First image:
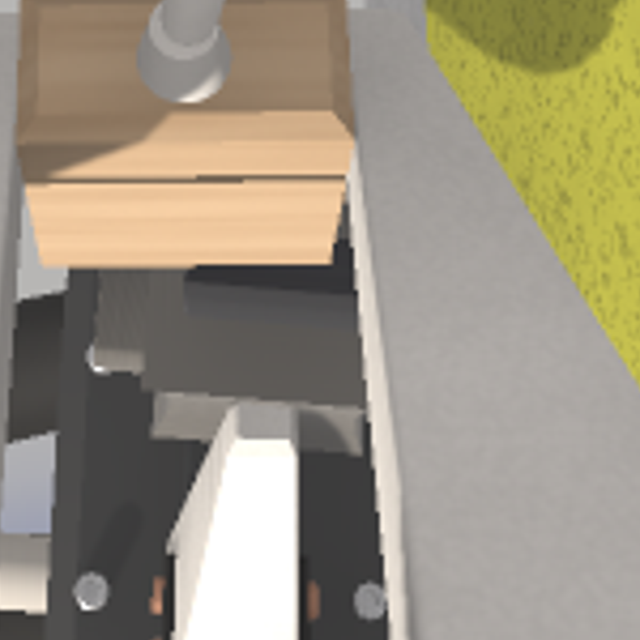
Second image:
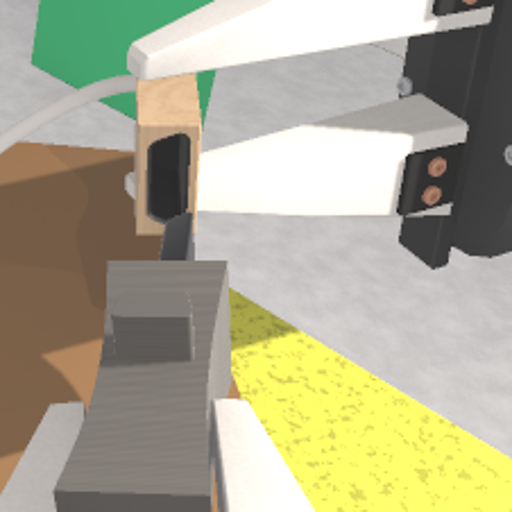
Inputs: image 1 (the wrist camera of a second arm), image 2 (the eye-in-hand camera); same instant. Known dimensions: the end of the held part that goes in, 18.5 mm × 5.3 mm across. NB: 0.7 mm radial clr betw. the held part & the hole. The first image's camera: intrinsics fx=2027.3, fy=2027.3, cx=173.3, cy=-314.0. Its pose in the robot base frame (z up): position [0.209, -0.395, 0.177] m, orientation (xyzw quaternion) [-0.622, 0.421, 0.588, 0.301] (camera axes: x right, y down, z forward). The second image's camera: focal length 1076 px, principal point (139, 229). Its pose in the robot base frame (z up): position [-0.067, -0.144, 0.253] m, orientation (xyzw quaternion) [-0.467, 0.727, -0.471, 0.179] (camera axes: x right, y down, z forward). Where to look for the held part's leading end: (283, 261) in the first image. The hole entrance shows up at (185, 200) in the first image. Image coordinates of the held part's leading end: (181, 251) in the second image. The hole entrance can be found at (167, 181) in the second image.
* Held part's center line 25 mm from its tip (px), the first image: (274, 301)
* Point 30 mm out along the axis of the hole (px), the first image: (185, 292)
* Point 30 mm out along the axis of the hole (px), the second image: (173, 271)
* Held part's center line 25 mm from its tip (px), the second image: (170, 333)
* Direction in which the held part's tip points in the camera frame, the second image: [0.11, -0.55, 0.83]
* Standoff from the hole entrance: 10 mm
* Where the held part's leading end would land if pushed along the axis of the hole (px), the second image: (179, 221)
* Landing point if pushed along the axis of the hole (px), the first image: (288, 227)
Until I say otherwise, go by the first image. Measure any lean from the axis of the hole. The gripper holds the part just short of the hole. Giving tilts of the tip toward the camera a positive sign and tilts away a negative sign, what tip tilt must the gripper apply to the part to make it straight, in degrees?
-6.8°
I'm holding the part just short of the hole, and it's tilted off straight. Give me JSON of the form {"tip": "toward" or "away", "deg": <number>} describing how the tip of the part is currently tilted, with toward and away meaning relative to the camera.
{"tip": "toward", "deg": 6.8}
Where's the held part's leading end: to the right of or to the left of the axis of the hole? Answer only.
Right
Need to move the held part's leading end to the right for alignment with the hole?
No
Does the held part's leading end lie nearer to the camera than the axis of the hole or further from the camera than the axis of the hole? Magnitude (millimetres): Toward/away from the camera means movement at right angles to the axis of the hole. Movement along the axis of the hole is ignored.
2 mm nearer
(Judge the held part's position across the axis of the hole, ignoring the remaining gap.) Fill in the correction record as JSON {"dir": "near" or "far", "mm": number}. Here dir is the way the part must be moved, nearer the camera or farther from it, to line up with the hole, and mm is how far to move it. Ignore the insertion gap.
{"dir": "far", "mm": 2}
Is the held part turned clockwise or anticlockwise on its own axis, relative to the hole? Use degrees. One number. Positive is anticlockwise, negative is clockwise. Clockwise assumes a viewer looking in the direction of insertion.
+5.3
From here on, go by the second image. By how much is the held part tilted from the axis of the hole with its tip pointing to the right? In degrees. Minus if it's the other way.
+6.8
